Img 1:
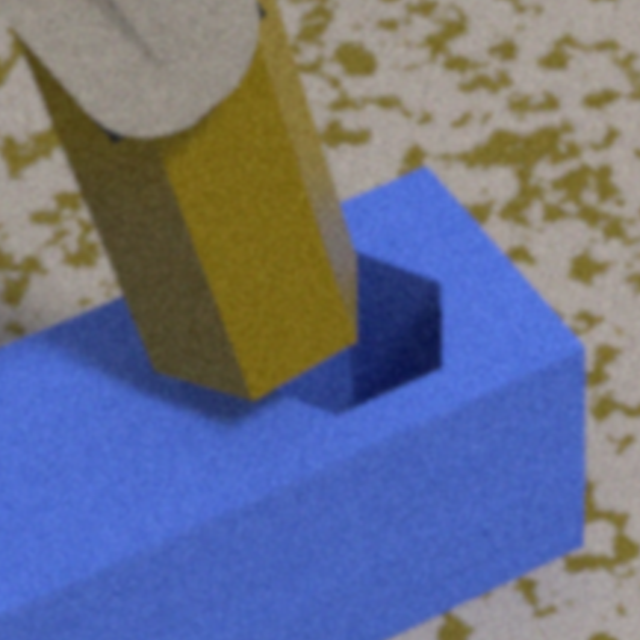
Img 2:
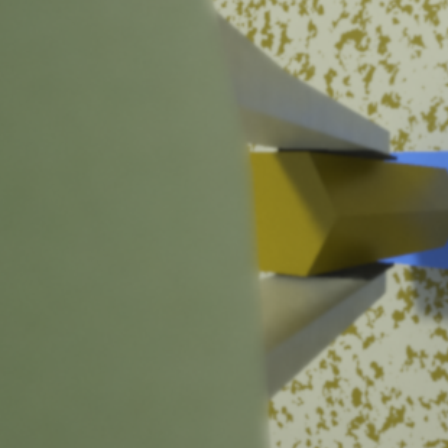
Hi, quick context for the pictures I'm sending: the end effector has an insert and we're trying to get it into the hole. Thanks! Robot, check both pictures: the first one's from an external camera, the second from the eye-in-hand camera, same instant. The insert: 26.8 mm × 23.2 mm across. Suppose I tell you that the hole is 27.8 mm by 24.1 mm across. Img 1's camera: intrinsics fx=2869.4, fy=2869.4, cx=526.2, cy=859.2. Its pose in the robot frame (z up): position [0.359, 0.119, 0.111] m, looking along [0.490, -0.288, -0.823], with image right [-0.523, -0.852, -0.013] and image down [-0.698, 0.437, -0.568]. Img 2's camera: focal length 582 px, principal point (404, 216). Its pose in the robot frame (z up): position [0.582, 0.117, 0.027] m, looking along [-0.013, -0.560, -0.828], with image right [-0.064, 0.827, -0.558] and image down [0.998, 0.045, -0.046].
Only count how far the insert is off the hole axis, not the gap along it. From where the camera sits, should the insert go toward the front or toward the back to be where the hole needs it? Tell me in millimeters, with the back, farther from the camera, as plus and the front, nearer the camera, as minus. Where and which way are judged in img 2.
+10.1 mm
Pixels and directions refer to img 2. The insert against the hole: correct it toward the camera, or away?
away
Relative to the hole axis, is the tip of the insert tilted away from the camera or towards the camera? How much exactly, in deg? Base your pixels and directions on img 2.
away, 9°
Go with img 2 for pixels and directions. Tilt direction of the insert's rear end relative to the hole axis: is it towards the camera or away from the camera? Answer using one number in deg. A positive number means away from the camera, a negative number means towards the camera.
-9
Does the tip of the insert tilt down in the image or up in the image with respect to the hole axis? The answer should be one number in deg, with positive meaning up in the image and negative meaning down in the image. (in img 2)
4
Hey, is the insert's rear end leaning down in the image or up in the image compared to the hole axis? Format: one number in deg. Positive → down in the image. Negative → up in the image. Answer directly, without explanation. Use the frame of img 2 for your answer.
4
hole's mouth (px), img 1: (338, 328)
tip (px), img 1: (256, 313)
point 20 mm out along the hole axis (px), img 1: (326, 197)
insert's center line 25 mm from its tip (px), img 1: (196, 148)
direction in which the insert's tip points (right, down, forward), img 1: [0.18, 0.55, 0.82]
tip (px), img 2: (424, 206)
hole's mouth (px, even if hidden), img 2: (410, 207)
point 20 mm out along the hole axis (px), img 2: (373, 203)
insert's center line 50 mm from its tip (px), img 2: (334, 210)
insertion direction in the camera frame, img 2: [0.56, 0.05, 0.83]
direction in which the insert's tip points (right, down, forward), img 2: [0.43, -0.03, 0.90]
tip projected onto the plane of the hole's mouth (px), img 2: (438, 208)
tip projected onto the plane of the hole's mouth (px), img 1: (262, 362)
